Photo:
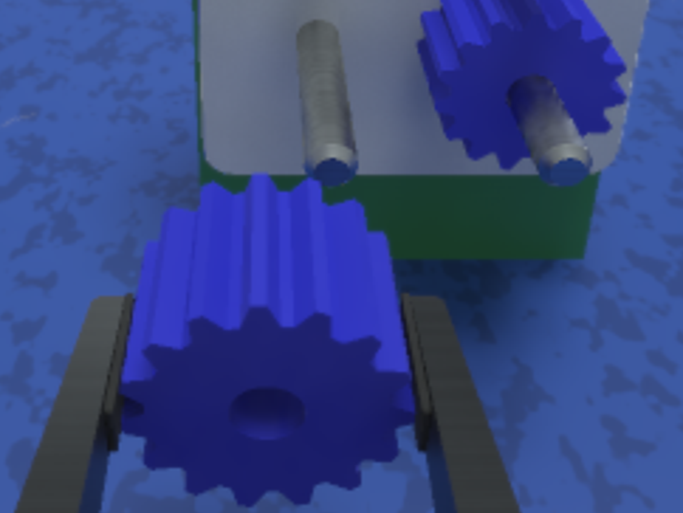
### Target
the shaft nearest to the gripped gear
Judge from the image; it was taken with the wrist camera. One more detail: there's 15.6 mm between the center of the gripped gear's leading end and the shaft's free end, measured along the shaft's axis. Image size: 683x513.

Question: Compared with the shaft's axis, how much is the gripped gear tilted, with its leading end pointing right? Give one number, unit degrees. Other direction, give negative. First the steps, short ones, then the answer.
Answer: Leading end at (267,270)
10 mm back along its center line: (267,344)
If it were straight, that would be at (267,344)
The difference has a component of 0.0 px left
At about 8.62 px/mm, that's 0.0 / 8.62 = 0.0 mm
Its tail end leans asin(0.0 / 10) = 0° that way
Final answer: 0
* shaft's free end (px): (331,172)
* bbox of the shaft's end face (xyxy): [313, 158, 349, 186]
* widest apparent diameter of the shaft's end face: 36 px
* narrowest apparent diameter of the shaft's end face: 28 px
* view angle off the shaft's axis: 43°
